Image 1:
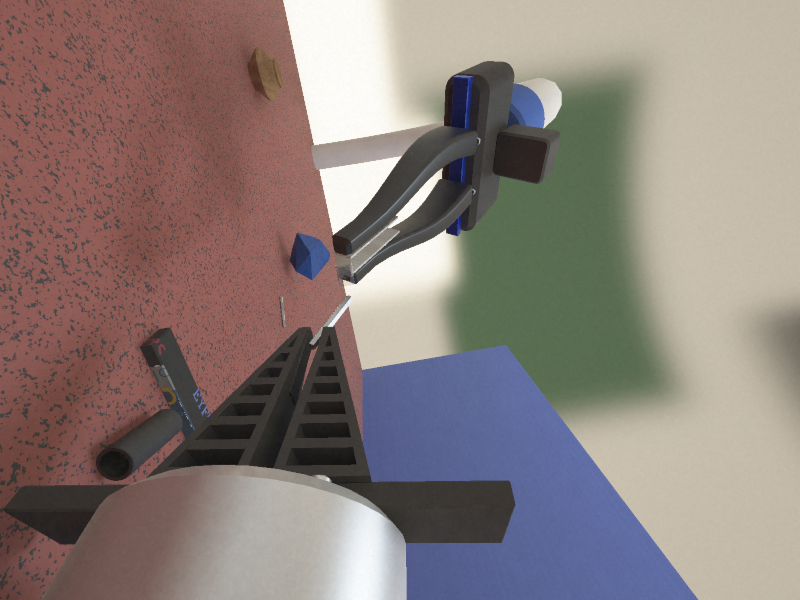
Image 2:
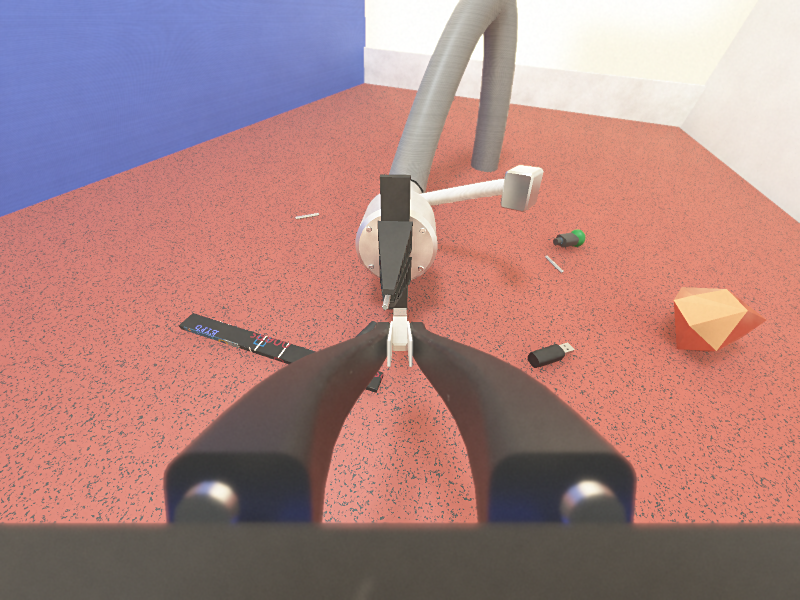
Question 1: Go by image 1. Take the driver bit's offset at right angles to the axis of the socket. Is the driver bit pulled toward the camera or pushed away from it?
pushed

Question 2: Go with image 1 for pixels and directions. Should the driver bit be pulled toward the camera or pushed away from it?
pulled

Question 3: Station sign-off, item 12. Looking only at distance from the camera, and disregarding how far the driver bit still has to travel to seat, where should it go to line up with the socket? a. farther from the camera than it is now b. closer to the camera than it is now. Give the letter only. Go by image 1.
b

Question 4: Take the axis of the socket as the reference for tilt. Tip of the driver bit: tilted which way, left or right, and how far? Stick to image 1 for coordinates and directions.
32° to the right

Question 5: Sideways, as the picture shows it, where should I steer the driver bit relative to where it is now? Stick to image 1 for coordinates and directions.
Further left

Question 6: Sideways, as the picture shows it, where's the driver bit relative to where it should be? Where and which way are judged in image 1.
Too far right

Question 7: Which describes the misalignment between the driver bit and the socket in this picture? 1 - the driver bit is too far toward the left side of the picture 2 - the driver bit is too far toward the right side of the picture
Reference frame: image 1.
2
